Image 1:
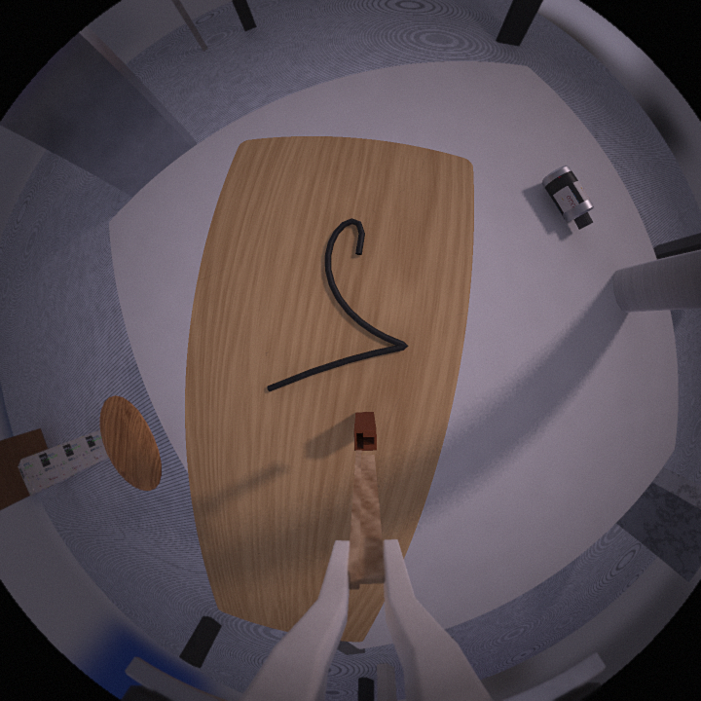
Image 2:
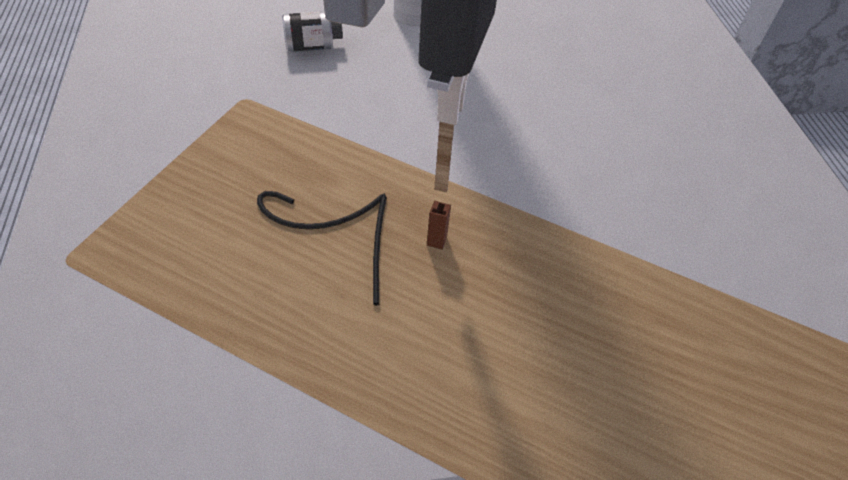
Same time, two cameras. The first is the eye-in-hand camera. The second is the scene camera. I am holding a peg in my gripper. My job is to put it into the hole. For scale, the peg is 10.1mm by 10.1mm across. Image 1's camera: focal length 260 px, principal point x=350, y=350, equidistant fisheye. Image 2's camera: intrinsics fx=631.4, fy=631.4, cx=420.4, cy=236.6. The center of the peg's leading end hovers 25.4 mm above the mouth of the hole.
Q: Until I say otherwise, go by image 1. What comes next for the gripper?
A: It's lined up and straight, so guide it straight in.
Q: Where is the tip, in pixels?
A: x=365, y=457
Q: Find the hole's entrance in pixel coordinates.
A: x=365, y=441
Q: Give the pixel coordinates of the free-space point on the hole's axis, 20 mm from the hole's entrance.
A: x=365, y=454
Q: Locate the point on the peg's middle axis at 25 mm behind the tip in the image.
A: x=365, y=479
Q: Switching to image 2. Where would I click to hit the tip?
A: x=442, y=187
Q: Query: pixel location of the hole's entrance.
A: x=440, y=208
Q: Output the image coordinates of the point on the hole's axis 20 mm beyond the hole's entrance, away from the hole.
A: x=442, y=191
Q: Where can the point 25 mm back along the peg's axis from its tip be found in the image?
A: x=444, y=164
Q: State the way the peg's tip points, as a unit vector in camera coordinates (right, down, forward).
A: [-0.04, 0.62, 0.78]
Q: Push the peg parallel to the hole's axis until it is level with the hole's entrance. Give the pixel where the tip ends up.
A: x=439, y=208
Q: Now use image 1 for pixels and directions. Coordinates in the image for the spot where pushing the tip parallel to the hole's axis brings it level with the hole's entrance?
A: x=364, y=440
